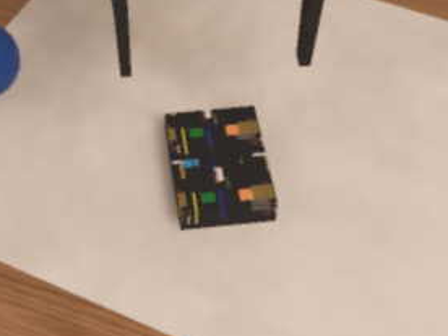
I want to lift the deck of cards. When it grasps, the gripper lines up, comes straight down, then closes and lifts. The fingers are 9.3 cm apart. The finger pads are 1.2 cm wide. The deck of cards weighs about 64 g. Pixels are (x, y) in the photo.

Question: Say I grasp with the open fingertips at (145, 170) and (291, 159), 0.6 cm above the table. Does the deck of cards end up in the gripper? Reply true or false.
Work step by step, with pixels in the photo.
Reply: Way in: clear.
The fingers overlap it by 1.1 cm from their tips.
Width at the pads: 5.8 cm
Once gripped, the pads press on it head-on.
Weight: about 64 g
Center of mass: (218, 165), 0.2 cm horizontally from the middle of where it's gripped
The pads can hold that.
Answer: true
